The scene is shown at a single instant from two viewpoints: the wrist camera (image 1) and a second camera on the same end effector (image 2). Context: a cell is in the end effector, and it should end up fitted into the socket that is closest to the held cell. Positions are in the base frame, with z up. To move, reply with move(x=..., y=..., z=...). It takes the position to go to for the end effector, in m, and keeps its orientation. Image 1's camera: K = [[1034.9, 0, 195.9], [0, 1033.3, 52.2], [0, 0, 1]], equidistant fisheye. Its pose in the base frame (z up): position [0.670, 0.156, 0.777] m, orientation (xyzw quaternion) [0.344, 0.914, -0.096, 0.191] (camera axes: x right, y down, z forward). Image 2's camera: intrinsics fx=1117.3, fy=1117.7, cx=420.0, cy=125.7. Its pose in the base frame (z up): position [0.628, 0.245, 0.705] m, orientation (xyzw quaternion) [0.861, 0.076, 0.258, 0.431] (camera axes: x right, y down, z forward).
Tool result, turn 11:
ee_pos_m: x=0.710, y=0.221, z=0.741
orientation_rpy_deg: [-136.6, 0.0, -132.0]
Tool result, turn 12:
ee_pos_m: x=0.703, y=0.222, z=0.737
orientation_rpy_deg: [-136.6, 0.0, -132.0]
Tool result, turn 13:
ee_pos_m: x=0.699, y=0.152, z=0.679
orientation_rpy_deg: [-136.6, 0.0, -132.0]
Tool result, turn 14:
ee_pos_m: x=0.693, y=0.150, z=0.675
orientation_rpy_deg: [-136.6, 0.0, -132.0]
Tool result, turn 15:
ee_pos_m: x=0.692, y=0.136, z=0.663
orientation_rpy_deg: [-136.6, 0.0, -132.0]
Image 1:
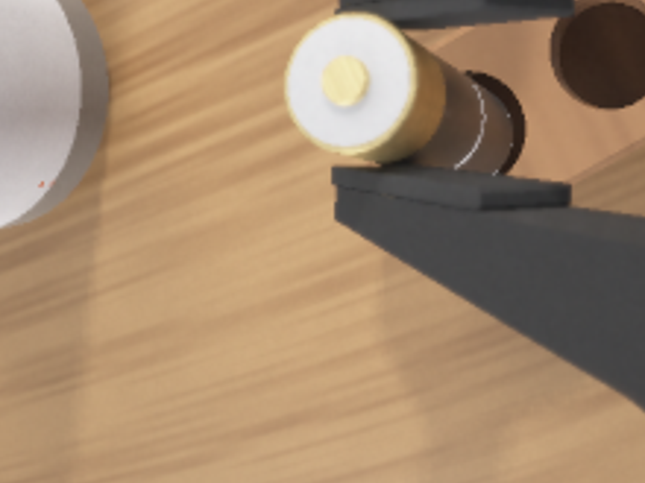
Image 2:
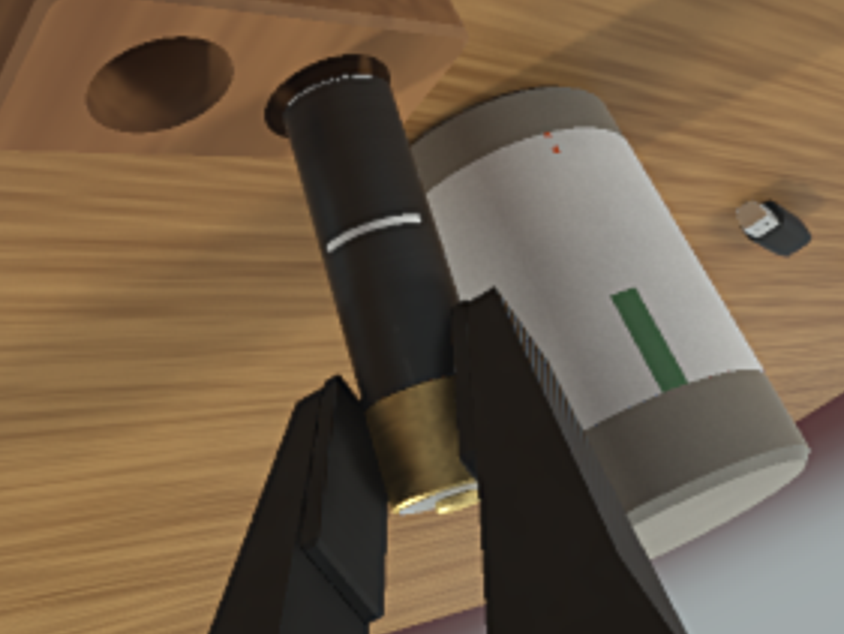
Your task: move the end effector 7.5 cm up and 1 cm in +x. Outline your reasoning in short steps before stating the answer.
Now at x=0.692, y=0.136, z=0.663
Move by x=0.010, y=0.000, z=0.075
x: 0.692 + 0.010 = 0.702
y: 0.136 + 0.000 = 0.136
z: 0.663 + 0.075 = 0.738
Final answer: move(x=0.702, y=0.136, z=0.738)

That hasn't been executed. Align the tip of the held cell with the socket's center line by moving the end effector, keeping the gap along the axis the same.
move(x=0.691, y=0.135, z=0.663)

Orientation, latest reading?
[-136.6, 0.0, -132.0]

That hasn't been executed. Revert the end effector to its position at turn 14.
move(x=0.693, y=0.150, z=0.675)
